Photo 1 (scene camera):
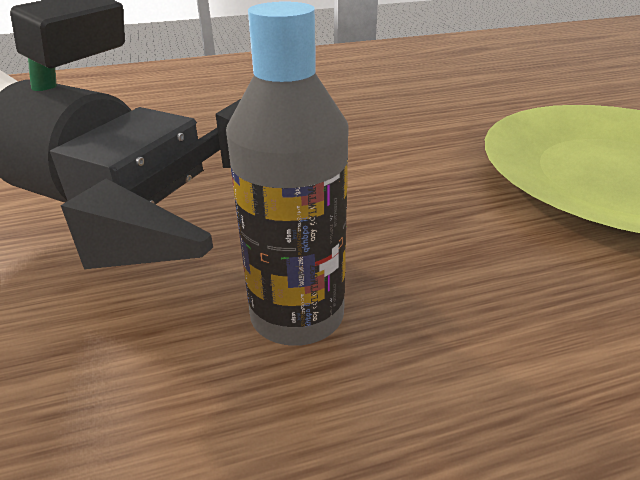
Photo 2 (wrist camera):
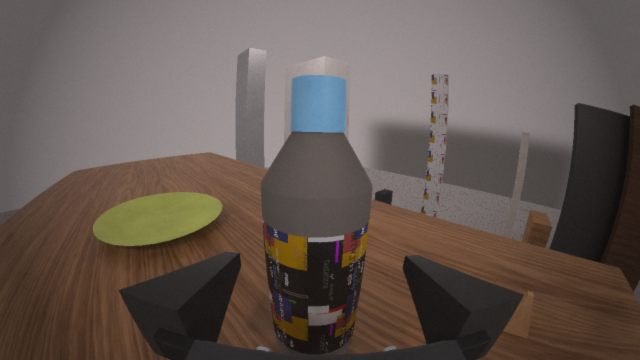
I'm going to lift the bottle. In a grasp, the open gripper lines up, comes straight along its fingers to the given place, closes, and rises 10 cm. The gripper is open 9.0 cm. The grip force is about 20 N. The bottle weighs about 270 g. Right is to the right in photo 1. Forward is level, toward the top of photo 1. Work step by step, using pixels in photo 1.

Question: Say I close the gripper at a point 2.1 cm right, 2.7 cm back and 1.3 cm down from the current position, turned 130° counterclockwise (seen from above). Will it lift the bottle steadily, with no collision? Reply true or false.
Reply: Open fingertips: (212, 259) and (387, 233)
Their height above the table: 6.8 cm
Way in: clear.
The fingers overlap it by 0.4 cm from their tips.
They meet a corner or a slope.
That's too steep for friction to hold.
Answer: false
